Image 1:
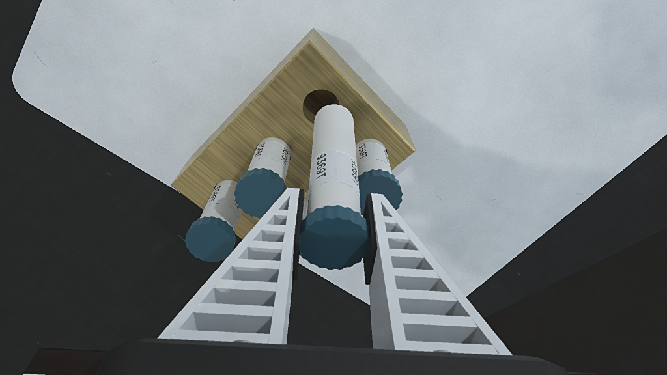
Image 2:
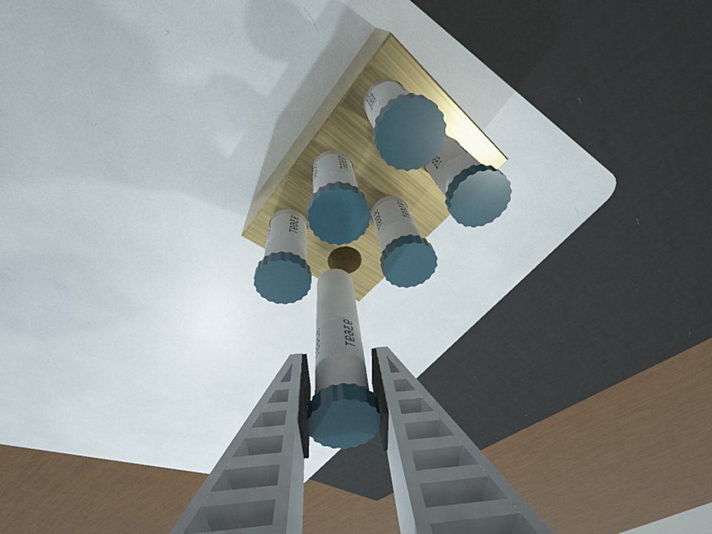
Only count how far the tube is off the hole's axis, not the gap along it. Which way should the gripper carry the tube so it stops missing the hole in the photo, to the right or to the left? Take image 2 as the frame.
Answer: It should carry it to the right.

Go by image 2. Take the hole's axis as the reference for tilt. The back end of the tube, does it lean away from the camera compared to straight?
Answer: No

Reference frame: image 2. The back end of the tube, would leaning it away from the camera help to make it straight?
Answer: Yes

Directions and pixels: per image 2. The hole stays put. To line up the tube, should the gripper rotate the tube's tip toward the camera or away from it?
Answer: Rotate the tip 7.8° toward the camera.
